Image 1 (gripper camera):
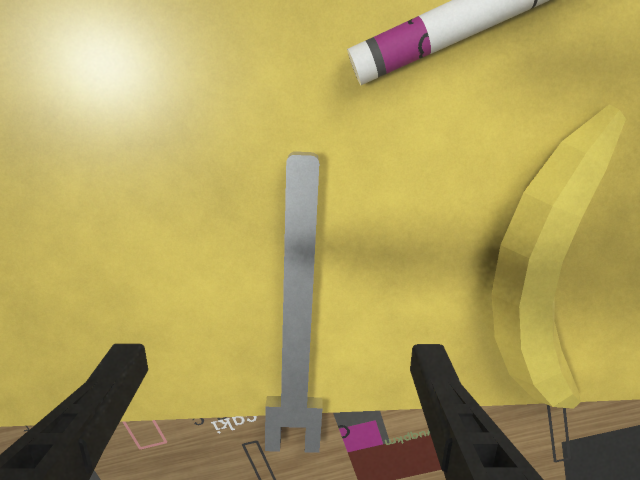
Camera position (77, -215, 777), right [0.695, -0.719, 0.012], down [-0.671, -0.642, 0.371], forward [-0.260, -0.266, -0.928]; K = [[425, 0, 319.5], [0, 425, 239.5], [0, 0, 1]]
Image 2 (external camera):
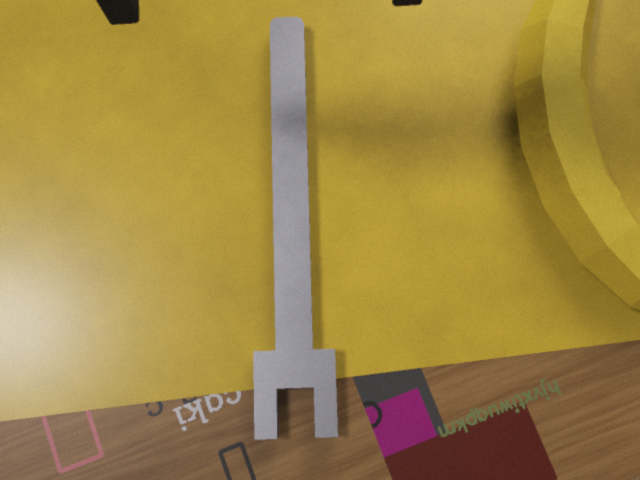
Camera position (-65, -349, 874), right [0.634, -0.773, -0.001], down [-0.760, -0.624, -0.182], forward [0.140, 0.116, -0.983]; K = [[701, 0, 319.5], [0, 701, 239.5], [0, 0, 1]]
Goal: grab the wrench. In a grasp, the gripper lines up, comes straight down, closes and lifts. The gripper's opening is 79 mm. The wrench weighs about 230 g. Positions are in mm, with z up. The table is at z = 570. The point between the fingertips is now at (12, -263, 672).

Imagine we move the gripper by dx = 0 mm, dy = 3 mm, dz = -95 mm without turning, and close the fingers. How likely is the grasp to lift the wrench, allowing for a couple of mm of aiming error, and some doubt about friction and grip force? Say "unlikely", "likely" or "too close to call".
too close to call

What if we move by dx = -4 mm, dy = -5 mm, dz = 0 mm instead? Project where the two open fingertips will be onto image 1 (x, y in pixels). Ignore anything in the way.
(151, 374) and (410, 374)

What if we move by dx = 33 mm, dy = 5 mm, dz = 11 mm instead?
(194, 294) and (505, 295)

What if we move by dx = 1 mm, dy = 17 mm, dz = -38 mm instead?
(147, 265) and (361, 266)

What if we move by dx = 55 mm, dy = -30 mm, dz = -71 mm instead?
(336, 219) and (515, 220)
